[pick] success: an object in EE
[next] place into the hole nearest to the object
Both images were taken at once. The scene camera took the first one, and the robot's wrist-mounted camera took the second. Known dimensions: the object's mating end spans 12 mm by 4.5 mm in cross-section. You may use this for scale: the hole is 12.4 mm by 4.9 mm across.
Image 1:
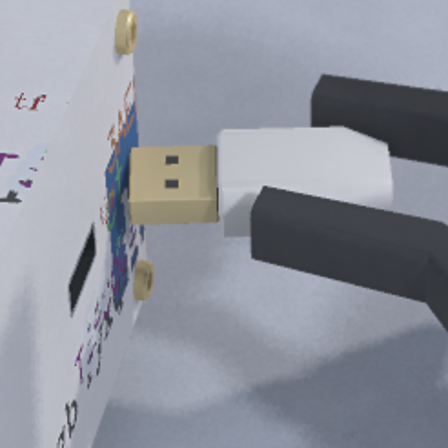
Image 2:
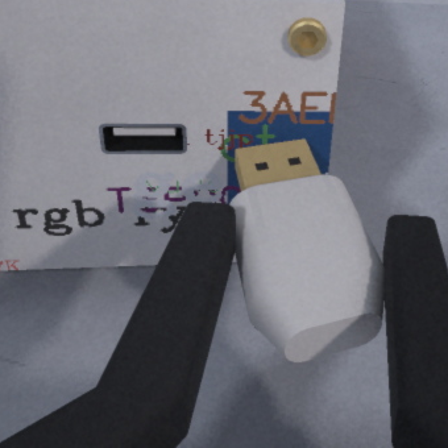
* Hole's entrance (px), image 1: (82, 268)
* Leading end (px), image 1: (130, 185)
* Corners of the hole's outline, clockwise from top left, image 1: (93, 224), (95, 253), (71, 314), (68, 285)
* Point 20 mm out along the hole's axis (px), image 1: (236, 284)
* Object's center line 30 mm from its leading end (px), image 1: (348, 179)
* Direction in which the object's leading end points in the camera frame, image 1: [-0.99, 0.03, -0.12]
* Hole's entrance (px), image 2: (143, 138)
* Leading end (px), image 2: (270, 153)
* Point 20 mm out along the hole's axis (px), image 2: (114, 229)
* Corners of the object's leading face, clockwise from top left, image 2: (234, 148), (305, 137), (304, 158), (235, 169)
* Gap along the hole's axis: 0.13 cm
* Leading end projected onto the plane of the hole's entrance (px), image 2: (270, 148)
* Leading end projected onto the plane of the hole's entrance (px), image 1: (121, 184)
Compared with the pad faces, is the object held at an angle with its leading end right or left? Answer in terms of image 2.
Left
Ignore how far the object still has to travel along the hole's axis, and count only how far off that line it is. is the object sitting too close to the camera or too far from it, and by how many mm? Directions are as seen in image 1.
too far from the camera, 17.1 mm
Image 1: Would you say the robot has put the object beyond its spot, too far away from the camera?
Yes
